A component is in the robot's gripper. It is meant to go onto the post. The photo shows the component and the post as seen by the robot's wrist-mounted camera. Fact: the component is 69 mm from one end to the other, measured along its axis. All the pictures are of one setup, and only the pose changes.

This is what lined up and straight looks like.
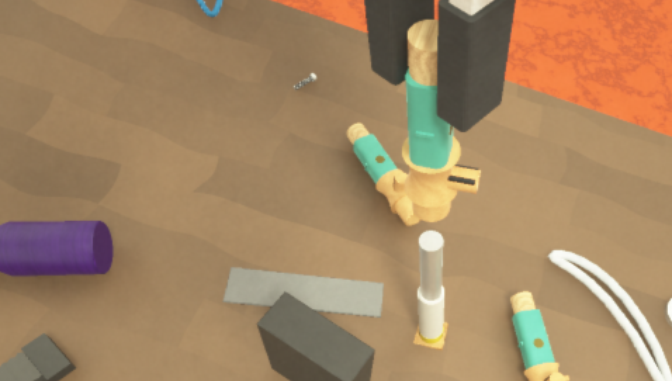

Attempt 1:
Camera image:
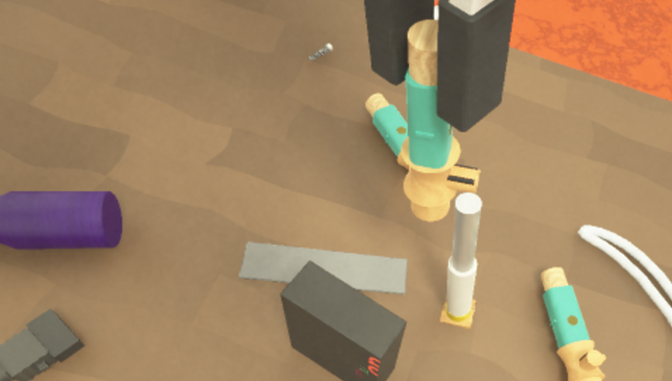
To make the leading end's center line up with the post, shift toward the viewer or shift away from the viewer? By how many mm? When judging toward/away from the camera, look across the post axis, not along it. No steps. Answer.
Away, 3.8 mm
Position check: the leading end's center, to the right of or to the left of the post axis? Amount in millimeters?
Left, 13.4 mm
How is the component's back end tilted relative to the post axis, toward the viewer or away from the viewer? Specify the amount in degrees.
0 degrees
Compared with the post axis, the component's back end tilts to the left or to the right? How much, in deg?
0 degrees
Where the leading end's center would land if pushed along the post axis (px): (430, 210)

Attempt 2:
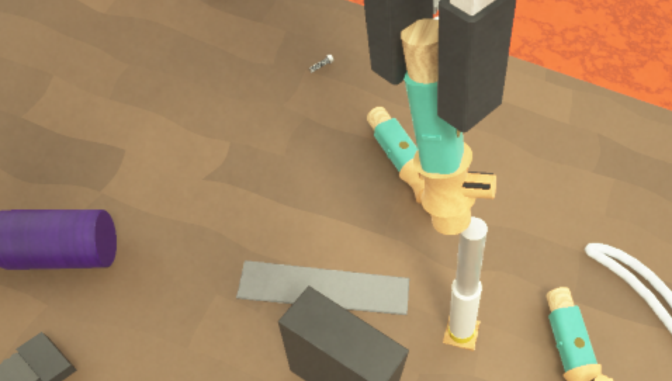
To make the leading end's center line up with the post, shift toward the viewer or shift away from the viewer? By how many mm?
Toward, 1.7 mm
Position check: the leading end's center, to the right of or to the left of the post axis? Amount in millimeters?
Left, 7.7 mm
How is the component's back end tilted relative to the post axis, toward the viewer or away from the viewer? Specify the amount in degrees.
Away, 6 degrees
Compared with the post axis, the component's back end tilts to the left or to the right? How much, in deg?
Left, 8 degrees
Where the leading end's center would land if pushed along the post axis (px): (451, 222)
